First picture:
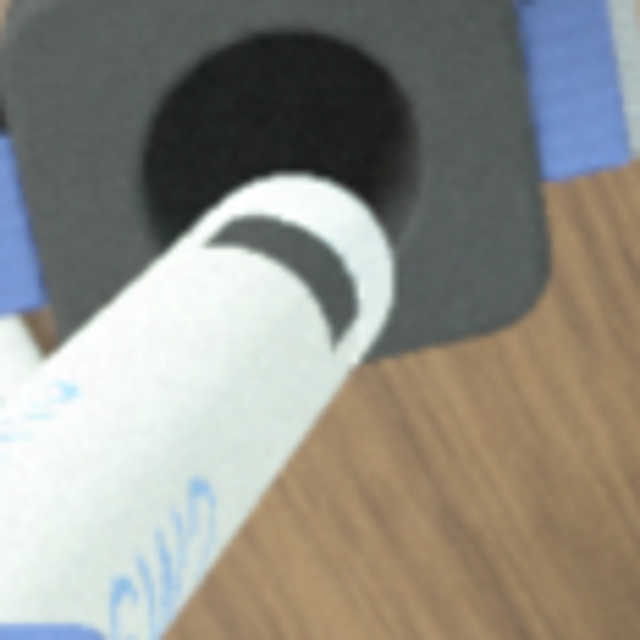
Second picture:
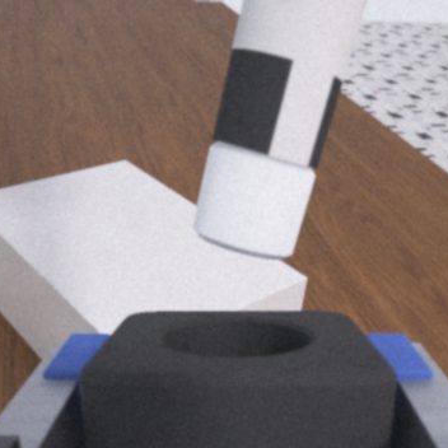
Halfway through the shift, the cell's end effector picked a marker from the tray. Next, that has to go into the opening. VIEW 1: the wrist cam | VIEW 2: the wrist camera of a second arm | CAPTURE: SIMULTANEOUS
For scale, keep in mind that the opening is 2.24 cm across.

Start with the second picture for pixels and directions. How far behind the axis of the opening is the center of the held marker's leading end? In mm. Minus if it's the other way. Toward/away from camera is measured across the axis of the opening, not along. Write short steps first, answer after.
Leading end at (241, 245), opening at (235, 334)
Gap along the axis ≈ 12.4 mm
Pushed straight in, it lands at (240, 325)
Its miss has a component of 8.7 px away from the viewer
Scale that way ≈ 1.61 px/mm
Offset = 8.7 / 1.61 = 5.4 mm
Answer: 5.4

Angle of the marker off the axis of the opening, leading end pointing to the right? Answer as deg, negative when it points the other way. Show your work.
Leading end at (241, 245)
20 mm back along its center line: (278, 102)
If it were straight, that would be at (241, 98)
The difference has a component of 36.6 px to the right
At about 7.23 px/mm, that's 36.6 / 7.23 = 5.1 mm
Its rear end leans asin(5.1 / 20) = 15° that way, so its leading end points to the left
Answer: -15

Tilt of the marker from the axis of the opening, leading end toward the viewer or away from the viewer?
away

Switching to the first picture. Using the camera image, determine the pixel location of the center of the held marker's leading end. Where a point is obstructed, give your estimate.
(292, 277)

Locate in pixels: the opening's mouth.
(280, 174)

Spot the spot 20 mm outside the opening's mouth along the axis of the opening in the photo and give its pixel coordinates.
(296, 229)

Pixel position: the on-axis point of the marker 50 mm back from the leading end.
(119, 471)

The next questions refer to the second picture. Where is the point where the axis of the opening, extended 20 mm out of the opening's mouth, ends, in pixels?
(235, 193)

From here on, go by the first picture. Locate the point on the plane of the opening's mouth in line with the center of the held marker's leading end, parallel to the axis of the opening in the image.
(283, 241)
